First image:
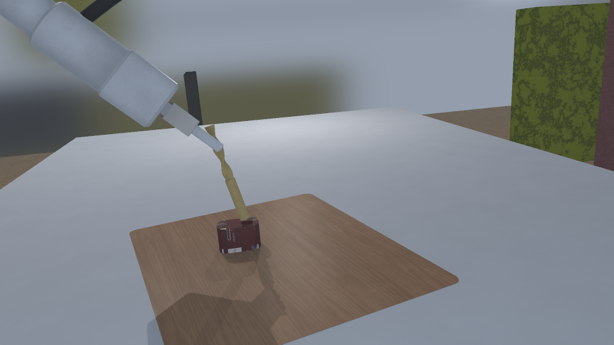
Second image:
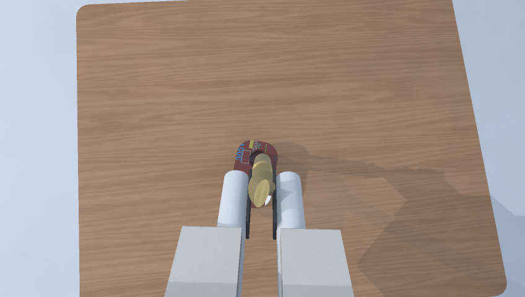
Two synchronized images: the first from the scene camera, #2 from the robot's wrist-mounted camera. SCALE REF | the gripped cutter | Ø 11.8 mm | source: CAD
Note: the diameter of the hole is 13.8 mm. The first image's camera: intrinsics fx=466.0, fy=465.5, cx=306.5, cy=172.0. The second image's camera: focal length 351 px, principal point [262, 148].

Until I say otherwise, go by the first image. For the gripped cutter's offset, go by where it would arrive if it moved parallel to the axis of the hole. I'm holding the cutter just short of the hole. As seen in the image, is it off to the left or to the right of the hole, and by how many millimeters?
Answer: To the left, 1.7 mm
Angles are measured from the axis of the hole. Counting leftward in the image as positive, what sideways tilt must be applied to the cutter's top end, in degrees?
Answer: -14°
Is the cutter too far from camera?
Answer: No
